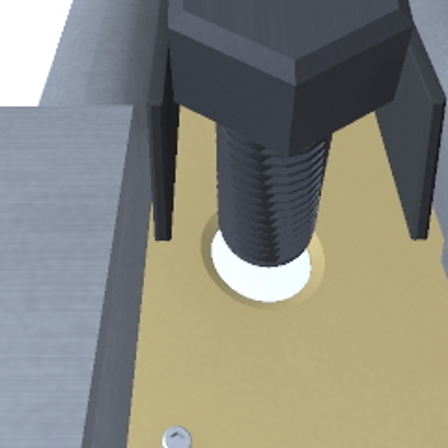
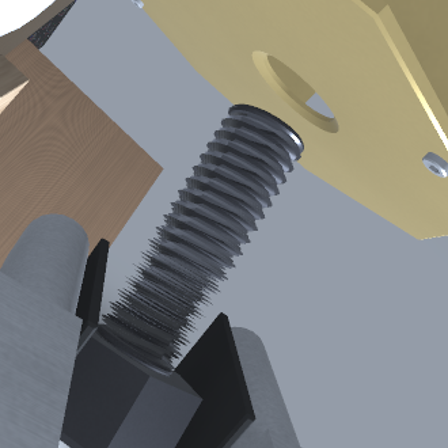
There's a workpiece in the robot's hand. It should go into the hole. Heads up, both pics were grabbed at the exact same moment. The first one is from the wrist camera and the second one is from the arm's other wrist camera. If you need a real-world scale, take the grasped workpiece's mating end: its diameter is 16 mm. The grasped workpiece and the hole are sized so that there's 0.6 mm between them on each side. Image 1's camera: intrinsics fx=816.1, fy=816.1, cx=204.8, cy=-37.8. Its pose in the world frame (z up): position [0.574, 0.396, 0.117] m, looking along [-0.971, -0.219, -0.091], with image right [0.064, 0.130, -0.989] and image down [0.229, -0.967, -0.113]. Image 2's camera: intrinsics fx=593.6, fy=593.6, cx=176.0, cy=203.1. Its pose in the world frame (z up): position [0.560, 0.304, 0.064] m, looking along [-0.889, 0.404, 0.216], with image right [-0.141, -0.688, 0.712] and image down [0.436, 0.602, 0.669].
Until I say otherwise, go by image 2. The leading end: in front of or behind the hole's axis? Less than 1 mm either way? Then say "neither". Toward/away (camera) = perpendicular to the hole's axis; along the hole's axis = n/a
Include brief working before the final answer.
Image 2: leading end at [267, 127], hole at [294, 92]
Image 1: leading end at [266, 221], hole at [262, 251]
Let g be the gap along the axis, d the offset away from image 2's camera, and s the offset to the right in image 2
s ≈ 0.8 mm
In image 2 it looks 7.7 mm out along the axis: 0.97 g + 0.24 d = 7.7
In image 1 it looks 4.5 mm out along the axis: 0.6 g + 0.68 d - 0.43 s = 4.5
Solving: g = 7.9 mm, d = 0.2 mm
Answer: neither
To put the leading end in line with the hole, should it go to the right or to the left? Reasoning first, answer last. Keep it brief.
Leading end at [267, 127], hole at [294, 92]
Gap along the axis ≈ 7.8 mm
Pushed straight in, it lands at [297, 96]
Its miss has a component of 4.6 px to the right
Scale that way ≈ 5.48 px/mm
Offset = 4.6 / 5.48 = 0.8 mm
Answer: left
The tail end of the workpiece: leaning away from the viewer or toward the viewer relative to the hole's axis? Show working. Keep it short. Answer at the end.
If it were straight, the workpiece would be seen about 80° from end-on
It's seen about 71° from end-on
Its tail end leans 80 - 71 = 9° toward the viewer, so its leading end points away from the viewer
Answer: toward
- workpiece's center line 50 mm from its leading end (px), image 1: [281, 34]
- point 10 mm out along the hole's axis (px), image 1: [274, 214]
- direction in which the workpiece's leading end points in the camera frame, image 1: [0.02, 0.67, 0.74]
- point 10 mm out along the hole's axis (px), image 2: [256, 132]
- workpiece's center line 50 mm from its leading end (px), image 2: [122, 368]
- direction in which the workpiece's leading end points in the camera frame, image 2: [0.52, -0.84, 0.14]
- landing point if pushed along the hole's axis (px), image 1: [257, 250]
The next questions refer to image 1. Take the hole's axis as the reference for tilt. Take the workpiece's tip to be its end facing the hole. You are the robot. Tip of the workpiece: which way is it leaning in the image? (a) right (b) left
a
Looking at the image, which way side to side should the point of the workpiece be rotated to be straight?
Left
